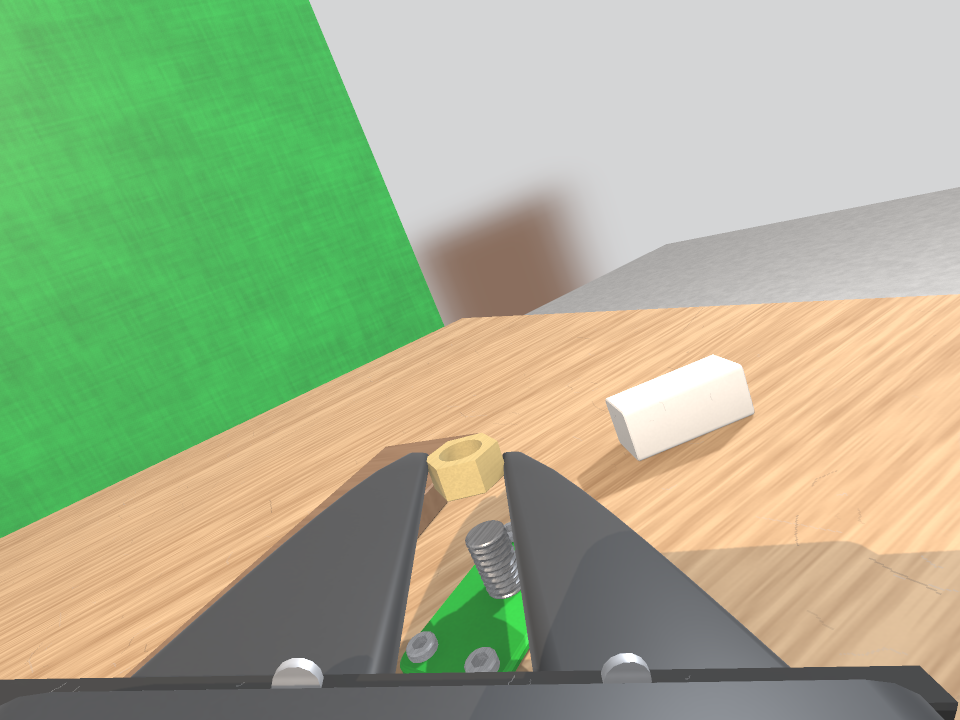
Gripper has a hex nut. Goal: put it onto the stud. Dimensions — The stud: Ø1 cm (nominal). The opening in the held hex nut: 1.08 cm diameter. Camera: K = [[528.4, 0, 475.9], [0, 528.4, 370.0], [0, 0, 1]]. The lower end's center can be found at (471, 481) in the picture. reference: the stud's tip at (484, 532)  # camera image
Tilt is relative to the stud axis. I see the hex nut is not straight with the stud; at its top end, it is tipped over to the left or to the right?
It is tipped to the right.
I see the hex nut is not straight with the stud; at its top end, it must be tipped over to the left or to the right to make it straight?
It must be tipped to the left.
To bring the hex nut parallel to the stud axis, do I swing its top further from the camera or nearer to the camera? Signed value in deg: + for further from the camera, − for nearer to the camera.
0
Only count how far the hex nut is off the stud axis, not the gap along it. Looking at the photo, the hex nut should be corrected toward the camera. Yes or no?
Yes
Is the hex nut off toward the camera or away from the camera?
away from the camera
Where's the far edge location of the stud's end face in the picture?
(480, 522)
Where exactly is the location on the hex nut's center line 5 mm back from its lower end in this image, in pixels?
(464, 463)
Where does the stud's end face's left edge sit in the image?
(465, 541)
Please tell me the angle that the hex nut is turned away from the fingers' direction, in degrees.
91
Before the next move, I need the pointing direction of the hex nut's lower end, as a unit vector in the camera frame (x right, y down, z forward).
[0.30, 0.93, 0.23]
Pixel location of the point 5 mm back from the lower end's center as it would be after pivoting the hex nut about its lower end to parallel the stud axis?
(463, 463)
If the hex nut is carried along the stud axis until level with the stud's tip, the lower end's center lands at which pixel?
(484, 511)
